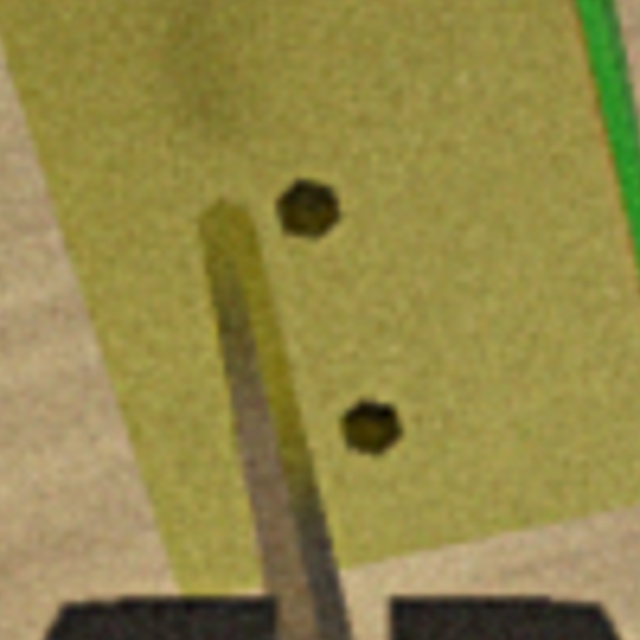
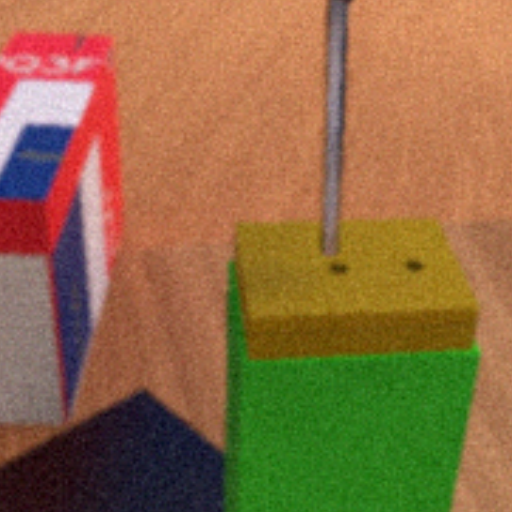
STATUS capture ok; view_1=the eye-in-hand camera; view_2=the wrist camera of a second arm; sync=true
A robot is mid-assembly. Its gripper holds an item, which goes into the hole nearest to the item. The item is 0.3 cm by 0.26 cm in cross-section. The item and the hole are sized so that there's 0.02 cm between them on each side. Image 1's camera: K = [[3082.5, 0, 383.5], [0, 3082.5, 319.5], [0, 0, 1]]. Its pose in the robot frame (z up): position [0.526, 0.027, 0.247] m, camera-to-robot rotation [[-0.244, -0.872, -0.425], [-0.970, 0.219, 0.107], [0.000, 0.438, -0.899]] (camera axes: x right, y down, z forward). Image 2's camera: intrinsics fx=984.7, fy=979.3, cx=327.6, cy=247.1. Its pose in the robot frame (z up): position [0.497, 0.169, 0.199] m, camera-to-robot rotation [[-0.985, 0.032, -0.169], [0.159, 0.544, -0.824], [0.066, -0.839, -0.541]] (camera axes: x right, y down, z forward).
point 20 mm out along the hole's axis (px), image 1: (297, 406)
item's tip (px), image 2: (330, 253)
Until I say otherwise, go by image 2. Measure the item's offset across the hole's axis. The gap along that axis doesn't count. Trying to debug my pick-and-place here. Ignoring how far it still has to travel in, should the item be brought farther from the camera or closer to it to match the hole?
Farther
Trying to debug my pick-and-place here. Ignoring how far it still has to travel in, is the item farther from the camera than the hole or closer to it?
Closer
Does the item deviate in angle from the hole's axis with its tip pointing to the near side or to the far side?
near side
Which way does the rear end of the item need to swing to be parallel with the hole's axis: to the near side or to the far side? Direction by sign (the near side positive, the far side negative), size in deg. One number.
+7
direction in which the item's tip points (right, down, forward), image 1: [-0.12, -0.39, 0.91]
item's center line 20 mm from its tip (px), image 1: (263, 411)
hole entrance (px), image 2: (338, 268)
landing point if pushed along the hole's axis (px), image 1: (229, 183)
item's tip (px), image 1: (224, 228)
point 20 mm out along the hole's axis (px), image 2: (348, 154)
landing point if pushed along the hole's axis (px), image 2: (327, 280)
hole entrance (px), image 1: (308, 209)
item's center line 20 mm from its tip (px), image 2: (333, 125)
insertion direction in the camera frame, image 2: [-0.07, 0.84, 0.54]
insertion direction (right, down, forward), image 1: [0.00, -0.44, 0.90]
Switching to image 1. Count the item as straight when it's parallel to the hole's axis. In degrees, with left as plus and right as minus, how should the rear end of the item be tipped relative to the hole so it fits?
+7°
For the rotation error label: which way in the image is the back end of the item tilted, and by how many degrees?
Right, 7°
